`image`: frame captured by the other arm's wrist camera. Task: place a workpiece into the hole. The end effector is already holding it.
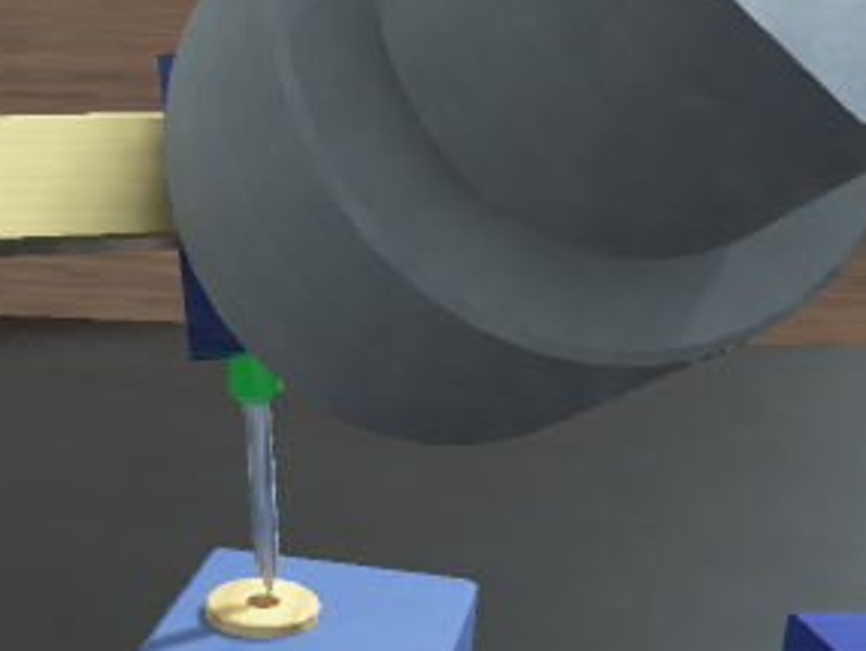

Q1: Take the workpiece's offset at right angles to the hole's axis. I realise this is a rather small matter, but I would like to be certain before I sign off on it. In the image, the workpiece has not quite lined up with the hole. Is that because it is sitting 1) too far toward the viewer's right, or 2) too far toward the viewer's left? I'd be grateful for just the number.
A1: 1
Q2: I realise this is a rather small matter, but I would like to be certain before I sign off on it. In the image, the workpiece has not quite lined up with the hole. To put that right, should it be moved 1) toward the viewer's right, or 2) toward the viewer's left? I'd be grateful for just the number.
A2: 2
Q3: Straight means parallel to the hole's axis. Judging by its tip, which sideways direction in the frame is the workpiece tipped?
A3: Right
